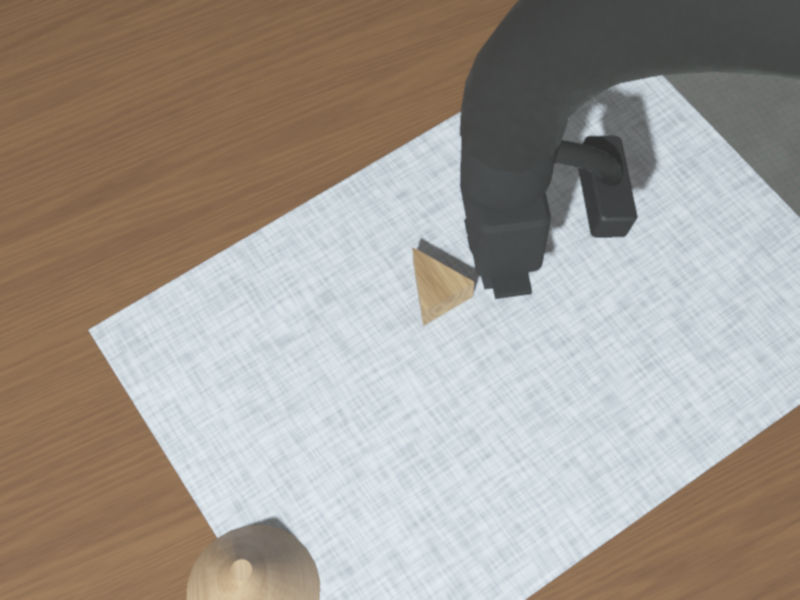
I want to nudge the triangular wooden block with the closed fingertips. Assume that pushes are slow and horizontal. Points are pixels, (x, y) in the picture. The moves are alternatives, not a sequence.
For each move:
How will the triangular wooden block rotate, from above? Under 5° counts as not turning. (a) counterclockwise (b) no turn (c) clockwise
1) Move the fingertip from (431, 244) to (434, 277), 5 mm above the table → a
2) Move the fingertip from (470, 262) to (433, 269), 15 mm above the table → a
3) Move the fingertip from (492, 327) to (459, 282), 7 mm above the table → a
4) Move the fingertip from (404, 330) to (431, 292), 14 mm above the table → a
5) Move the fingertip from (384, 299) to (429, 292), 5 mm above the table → b
